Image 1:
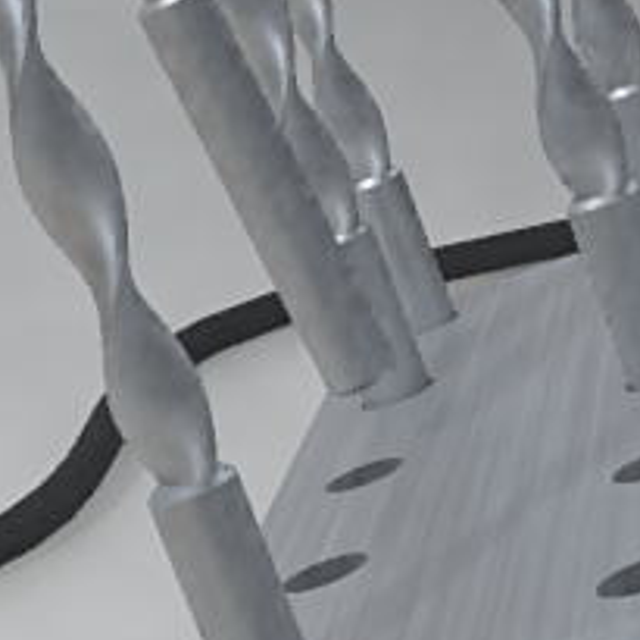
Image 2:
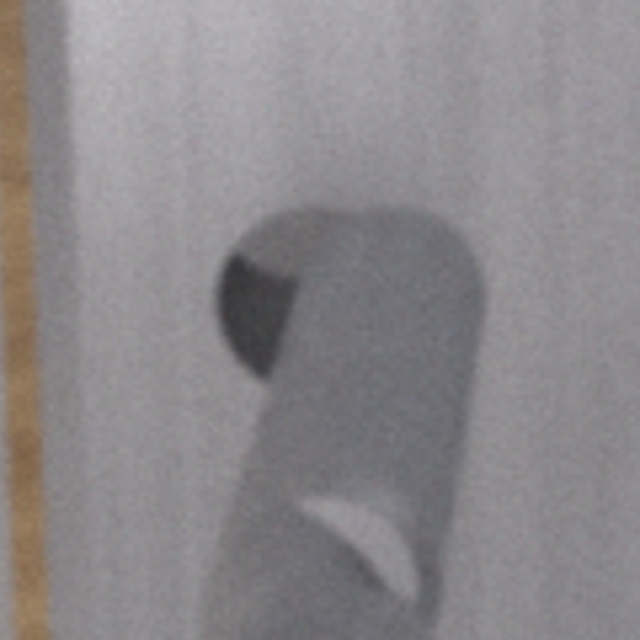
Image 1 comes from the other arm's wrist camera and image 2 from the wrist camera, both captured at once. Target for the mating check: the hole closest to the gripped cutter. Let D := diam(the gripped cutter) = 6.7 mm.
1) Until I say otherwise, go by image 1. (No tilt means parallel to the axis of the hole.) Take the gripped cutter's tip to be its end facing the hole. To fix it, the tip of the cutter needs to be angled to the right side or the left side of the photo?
It needs to be angled to the left side.
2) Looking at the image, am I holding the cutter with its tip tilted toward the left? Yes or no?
No
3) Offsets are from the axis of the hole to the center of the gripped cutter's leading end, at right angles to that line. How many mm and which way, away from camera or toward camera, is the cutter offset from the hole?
1 mm away from the camera.
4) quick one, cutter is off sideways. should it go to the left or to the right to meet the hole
to the left
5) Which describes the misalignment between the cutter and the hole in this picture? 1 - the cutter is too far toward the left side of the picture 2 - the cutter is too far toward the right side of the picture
2
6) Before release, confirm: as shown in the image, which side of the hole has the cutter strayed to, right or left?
Right
